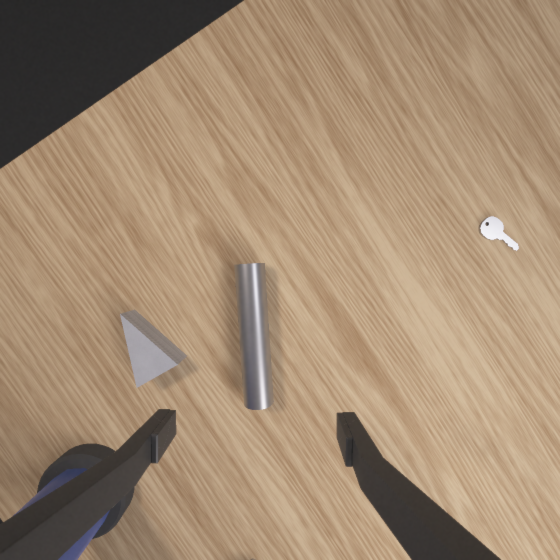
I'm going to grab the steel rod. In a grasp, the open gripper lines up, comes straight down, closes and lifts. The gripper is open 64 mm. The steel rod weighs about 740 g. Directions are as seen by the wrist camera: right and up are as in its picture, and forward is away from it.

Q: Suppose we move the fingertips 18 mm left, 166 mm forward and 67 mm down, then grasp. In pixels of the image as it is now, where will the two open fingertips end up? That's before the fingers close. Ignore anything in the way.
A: (219, 405) and (284, 406)

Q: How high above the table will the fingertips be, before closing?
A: 16 mm

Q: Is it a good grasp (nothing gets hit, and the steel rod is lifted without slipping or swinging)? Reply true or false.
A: false
